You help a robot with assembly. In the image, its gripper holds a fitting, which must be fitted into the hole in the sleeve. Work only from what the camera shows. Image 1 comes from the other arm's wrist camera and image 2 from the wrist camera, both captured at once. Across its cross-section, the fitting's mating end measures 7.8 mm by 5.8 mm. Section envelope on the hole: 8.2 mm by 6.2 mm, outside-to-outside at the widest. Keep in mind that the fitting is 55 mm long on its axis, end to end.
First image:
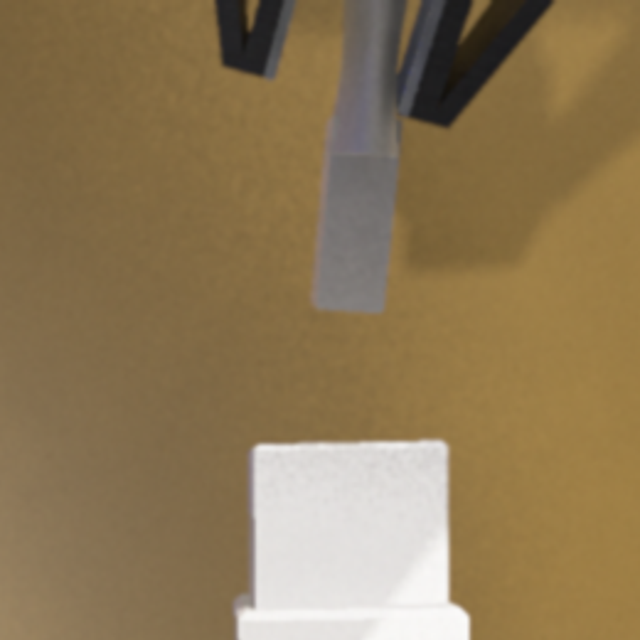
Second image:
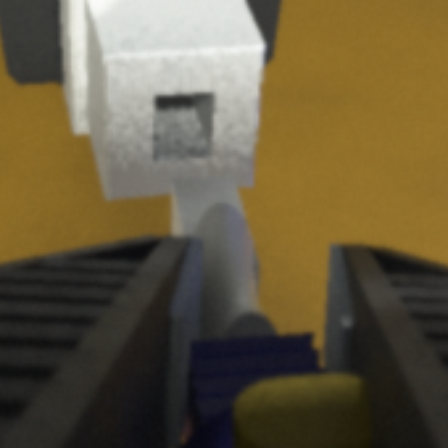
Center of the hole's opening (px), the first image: x=341, y=445
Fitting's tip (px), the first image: x=346, y=308
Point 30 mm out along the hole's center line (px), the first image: x=339, y=95
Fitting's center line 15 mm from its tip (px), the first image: x=363, y=130
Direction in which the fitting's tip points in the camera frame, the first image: [-0.06, 0.96, 0.27]
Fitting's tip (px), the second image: x=201, y=210
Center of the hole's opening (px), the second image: x=183, y=127
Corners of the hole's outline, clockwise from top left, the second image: x=153, y=95, x=215, y=91, x=211, y=156, x=152, y=161
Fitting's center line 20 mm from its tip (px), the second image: x=231, y=335
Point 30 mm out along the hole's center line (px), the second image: x=252, y=332
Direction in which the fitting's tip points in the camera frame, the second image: [-0.21, -0.54, 0.81]
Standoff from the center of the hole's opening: 12.0 mm
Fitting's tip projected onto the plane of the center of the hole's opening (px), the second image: x=177, y=136
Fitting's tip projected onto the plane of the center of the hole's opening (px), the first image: x=346, y=445
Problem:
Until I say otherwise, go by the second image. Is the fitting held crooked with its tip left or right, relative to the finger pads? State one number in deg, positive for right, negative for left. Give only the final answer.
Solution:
-11
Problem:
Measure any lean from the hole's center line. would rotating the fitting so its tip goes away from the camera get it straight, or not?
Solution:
no
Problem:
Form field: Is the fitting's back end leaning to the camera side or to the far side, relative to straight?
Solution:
The back end leans 10° to the camera side.
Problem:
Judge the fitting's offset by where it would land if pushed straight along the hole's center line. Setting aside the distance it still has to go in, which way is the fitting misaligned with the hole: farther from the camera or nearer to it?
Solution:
Farther
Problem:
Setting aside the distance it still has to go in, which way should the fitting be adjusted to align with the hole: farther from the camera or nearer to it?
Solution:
Nearer
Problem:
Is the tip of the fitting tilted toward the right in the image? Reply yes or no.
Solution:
yes
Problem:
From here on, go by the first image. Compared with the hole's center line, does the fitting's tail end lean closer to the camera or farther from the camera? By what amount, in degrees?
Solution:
8 deg closer
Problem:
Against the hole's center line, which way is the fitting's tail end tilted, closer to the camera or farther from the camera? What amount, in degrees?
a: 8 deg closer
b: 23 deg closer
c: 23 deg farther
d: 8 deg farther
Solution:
a
